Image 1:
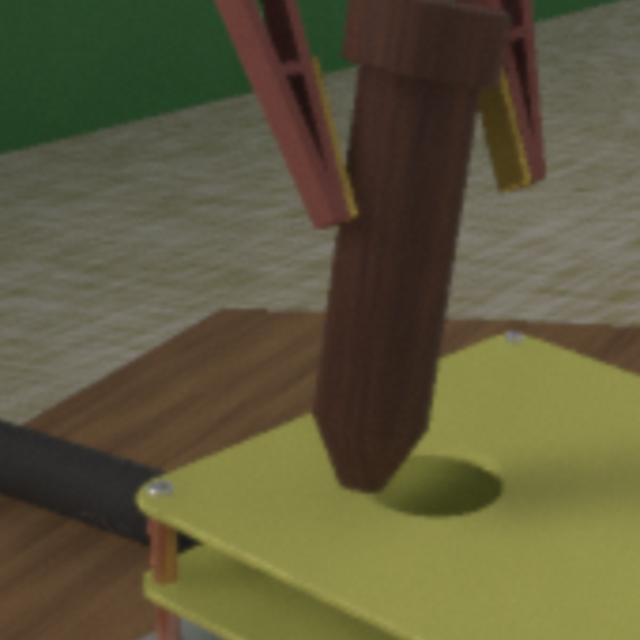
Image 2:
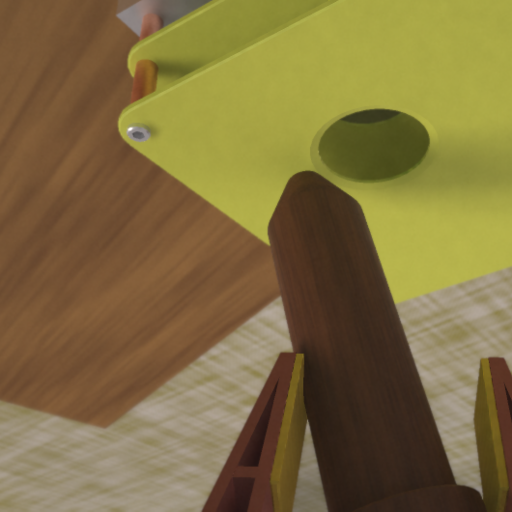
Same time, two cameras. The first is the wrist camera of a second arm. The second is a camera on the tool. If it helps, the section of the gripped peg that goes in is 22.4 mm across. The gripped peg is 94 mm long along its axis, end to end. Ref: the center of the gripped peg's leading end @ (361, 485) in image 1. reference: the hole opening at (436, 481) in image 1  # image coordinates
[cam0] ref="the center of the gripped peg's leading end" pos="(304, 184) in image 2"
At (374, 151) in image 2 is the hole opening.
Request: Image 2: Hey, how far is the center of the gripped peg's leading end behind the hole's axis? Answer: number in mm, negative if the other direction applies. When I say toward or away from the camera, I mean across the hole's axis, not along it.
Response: 5.0
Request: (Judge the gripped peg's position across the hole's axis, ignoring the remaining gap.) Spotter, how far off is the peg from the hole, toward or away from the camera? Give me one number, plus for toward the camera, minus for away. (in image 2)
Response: -5.0 mm
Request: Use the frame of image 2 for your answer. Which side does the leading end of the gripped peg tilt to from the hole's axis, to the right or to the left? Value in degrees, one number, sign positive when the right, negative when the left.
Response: -10
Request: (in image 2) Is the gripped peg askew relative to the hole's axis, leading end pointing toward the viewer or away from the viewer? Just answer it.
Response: Away
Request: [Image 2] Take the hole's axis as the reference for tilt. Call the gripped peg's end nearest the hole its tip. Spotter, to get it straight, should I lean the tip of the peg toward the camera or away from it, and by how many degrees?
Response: Toward the camera, 7°
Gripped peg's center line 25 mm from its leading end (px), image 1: (379, 363)
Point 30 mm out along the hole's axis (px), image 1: (440, 347)
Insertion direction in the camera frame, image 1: [-0.10, 0.90, 0.42]
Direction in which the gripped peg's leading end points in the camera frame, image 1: [-0.19, 0.95, 0.24]
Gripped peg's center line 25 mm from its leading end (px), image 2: (327, 263)
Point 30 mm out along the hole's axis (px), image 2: (387, 257)
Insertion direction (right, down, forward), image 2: [-0.10, -0.85, 0.52]
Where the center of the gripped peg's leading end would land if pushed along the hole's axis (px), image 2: (304, 169)
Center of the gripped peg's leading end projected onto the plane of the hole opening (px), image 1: (361, 505)
